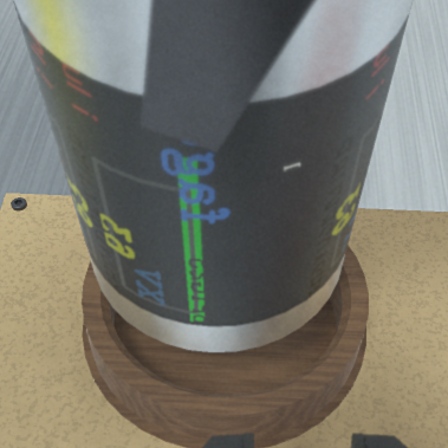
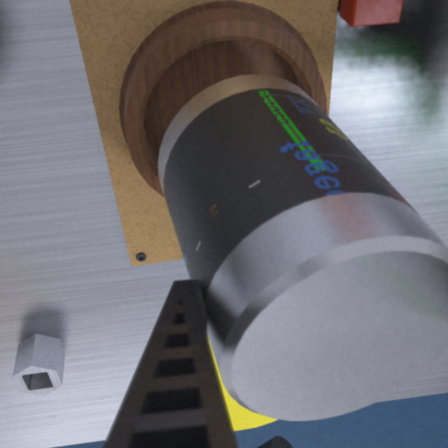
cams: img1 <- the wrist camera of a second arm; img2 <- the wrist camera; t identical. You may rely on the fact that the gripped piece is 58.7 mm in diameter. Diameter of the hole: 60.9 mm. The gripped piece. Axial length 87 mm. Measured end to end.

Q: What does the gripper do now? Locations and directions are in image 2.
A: Tilt the gripped piece's rear end 5° left and 2° closer to the camera, pivoting on its leading end. Shift the gripped piece 1.3 mm left and 2.7 mm closer to the camera. Then guide it straight in.
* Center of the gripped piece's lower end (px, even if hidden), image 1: (218, 246)
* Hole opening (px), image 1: (226, 288)
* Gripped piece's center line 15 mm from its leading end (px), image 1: (217, 204)
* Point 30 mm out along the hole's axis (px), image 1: (229, 204)
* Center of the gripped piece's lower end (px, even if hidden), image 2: (241, 157)
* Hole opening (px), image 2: (227, 128)
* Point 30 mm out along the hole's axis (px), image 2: (242, 170)
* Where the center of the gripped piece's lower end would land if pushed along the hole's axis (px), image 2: (232, 133)
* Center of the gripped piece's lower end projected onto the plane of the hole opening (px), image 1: (217, 293)
